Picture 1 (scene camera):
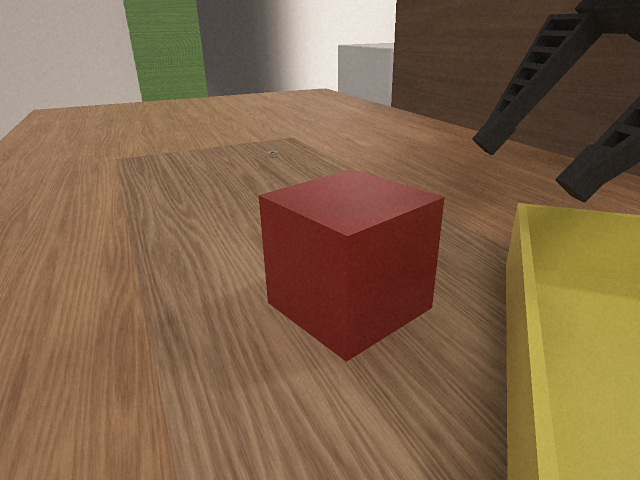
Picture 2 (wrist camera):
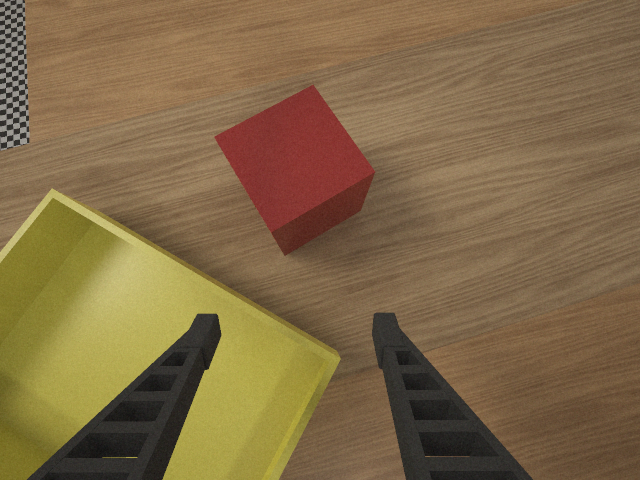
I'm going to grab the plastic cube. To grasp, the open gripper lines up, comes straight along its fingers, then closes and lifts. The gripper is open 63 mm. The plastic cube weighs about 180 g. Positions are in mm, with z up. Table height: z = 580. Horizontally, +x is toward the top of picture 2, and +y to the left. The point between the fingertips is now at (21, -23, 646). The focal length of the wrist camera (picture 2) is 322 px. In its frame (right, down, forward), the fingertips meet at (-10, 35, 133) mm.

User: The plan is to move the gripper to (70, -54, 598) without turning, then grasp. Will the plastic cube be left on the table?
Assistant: Yes

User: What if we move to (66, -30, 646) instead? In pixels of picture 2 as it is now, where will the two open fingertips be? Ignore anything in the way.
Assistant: (245, 220) and (386, 220)

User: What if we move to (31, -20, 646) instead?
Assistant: (216, 300) and (365, 299)

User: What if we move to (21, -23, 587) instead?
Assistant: (250, 322) and (356, 322)
